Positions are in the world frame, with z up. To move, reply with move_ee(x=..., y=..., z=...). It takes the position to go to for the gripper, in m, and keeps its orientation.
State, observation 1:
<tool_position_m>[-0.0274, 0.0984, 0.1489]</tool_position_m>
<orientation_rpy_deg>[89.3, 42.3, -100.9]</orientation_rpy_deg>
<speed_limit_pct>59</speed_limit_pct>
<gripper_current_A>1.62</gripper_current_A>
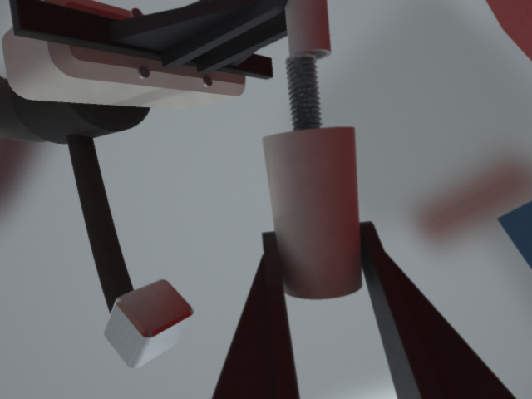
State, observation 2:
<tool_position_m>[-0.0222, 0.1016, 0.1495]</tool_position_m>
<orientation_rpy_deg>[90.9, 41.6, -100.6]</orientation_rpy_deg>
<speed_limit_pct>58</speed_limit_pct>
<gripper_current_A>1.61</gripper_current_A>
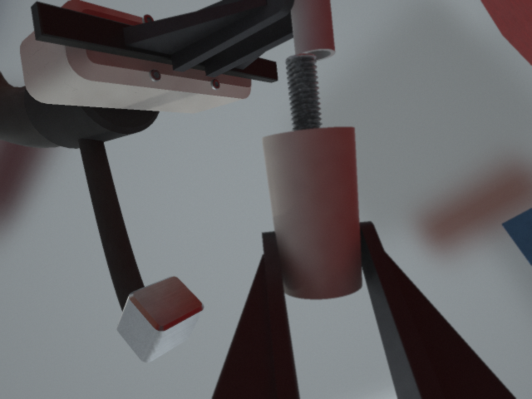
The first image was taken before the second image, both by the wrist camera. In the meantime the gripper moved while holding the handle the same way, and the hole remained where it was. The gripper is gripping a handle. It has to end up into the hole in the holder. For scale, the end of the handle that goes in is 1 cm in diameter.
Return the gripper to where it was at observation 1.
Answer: move_ee(x=-0.0274, y=0.0984, z=0.1489)
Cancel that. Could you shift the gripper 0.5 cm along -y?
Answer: move_ee(x=-0.0222, y=0.0966, z=0.1495)
